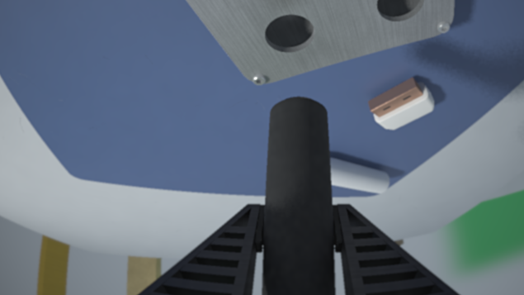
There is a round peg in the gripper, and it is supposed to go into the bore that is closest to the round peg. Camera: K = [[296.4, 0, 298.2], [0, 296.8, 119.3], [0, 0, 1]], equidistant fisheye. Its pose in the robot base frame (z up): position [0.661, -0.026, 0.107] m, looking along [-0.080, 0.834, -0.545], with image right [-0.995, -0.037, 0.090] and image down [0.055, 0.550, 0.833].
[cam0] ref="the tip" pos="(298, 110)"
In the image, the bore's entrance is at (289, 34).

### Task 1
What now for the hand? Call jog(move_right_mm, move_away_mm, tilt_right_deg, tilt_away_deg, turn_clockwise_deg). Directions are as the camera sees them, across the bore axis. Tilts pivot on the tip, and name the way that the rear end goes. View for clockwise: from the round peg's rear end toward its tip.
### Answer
jog(-0.2, -1.0, 5, 0, 0)

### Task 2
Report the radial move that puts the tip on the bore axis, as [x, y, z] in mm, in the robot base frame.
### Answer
[0.3, -0.9, 0.0]

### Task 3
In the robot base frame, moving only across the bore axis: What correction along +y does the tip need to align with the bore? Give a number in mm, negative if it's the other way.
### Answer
-0.9

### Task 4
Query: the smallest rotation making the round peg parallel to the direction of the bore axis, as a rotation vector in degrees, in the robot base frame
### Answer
[0, -5, 0]

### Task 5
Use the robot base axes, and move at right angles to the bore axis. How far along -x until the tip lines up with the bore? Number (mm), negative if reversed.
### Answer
-0.3

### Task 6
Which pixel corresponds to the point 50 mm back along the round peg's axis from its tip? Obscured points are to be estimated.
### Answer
(298, 277)

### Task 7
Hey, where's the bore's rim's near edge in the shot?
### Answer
(287, 14)

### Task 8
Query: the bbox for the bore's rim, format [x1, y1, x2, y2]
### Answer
[264, 14, 314, 52]

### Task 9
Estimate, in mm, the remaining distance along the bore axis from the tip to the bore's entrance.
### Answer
35.3 mm

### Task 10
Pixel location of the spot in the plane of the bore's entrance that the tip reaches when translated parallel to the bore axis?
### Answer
(290, 36)

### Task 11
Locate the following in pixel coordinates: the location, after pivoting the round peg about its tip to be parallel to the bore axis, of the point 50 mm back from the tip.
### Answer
(316, 276)

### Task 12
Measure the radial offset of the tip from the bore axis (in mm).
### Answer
1.0 mm
